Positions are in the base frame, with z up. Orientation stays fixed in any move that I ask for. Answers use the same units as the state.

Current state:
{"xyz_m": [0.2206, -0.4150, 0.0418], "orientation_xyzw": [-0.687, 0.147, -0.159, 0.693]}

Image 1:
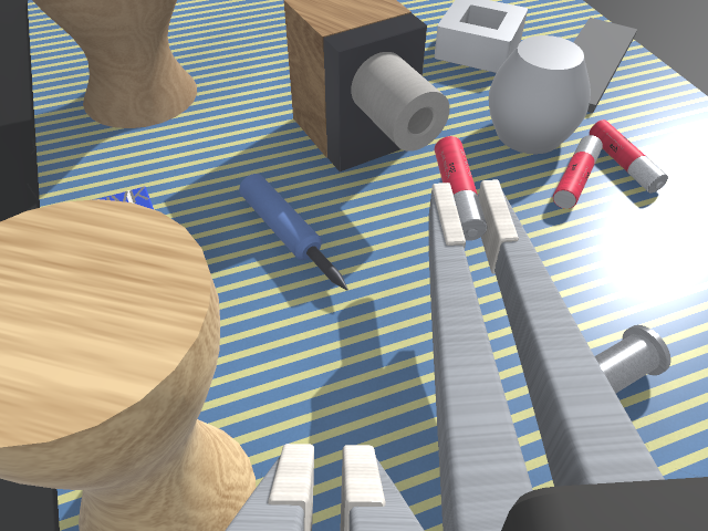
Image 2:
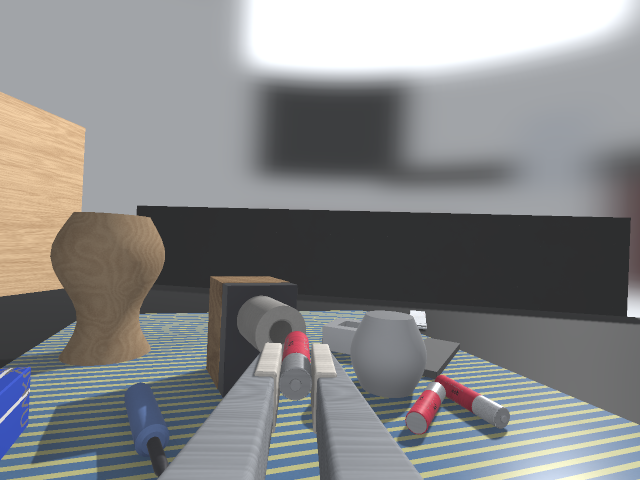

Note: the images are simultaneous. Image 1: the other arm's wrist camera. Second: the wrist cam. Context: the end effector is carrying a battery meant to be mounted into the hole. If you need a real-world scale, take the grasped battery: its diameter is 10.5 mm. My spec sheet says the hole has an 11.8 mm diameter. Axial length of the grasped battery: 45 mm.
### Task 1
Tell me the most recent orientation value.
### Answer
[-0.687, 0.147, -0.159, 0.693]
